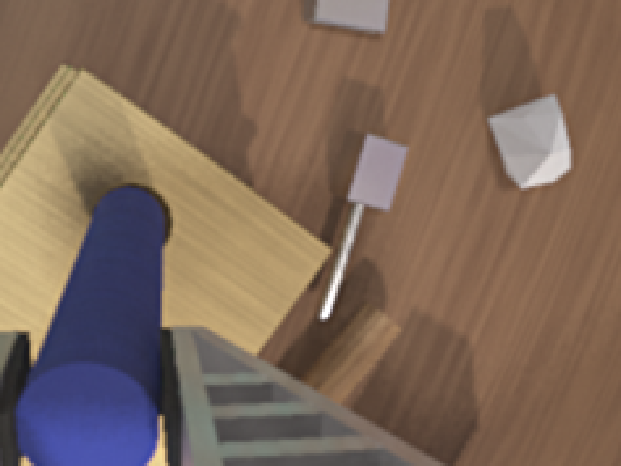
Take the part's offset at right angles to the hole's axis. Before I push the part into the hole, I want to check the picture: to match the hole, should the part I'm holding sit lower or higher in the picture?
lower
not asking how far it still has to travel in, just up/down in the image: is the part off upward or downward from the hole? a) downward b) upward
b
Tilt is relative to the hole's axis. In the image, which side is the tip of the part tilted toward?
Right
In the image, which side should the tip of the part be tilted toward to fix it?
Left
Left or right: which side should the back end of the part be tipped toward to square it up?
Right
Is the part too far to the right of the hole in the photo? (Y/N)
N
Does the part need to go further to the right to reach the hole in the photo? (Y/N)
Y
